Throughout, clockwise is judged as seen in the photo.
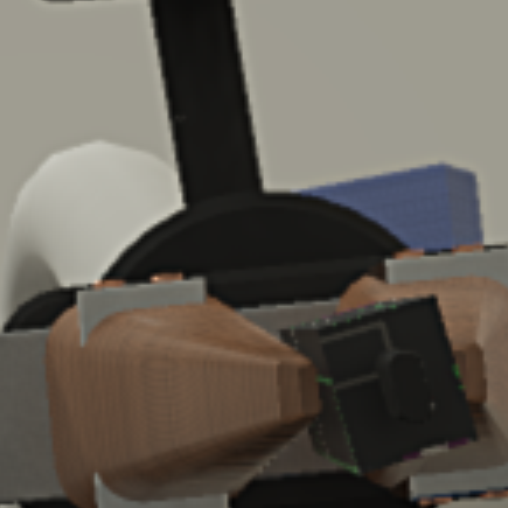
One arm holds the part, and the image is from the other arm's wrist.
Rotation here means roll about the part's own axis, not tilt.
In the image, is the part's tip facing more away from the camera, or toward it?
toward
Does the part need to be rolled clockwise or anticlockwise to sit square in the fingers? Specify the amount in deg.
11° clockwise
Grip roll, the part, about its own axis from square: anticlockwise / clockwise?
anticlockwise
